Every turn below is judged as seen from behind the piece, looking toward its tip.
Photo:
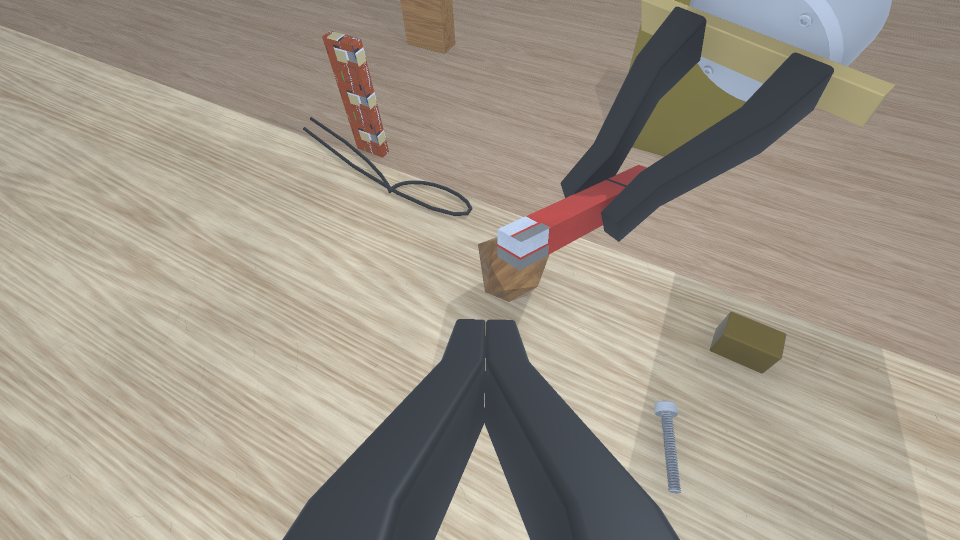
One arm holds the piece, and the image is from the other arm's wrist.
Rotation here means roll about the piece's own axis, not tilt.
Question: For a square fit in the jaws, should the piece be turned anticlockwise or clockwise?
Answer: Anticlockwise
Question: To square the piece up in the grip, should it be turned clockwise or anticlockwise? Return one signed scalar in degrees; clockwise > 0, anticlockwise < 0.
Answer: -13
